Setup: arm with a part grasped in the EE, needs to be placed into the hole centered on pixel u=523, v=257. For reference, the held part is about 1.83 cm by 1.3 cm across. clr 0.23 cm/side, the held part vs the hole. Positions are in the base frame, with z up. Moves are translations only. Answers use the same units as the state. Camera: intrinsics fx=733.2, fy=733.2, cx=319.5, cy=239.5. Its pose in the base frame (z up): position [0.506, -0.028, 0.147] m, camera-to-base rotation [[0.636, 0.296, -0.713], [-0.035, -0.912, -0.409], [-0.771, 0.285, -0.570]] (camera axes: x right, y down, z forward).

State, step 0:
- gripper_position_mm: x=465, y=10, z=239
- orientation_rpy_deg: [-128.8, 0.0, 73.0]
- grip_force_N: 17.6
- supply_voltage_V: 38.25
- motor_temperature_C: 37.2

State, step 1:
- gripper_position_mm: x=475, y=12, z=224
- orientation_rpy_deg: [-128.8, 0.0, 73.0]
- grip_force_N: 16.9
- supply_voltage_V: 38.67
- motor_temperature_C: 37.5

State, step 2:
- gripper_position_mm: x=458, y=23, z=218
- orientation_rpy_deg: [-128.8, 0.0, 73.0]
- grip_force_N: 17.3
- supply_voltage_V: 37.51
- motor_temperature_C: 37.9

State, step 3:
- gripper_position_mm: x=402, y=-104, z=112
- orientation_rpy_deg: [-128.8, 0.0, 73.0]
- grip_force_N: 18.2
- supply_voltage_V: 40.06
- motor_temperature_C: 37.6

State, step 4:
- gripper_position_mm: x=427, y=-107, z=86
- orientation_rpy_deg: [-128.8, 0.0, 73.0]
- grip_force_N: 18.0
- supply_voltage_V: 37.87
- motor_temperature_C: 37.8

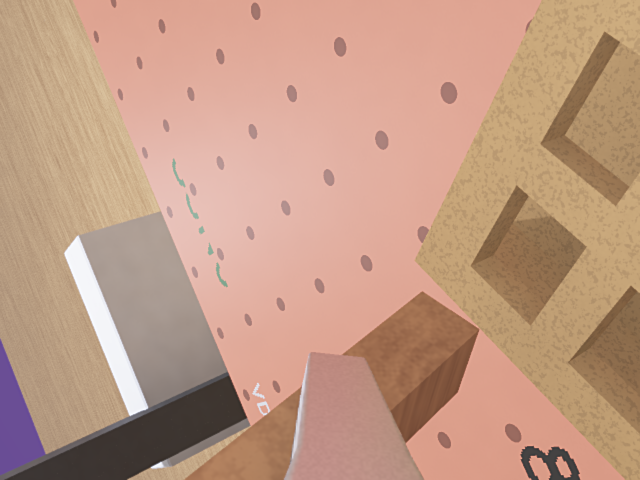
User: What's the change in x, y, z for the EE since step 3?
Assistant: x=25, y=-3, z=-26
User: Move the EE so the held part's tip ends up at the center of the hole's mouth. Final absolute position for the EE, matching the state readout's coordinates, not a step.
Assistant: x=431, y=-93, z=68
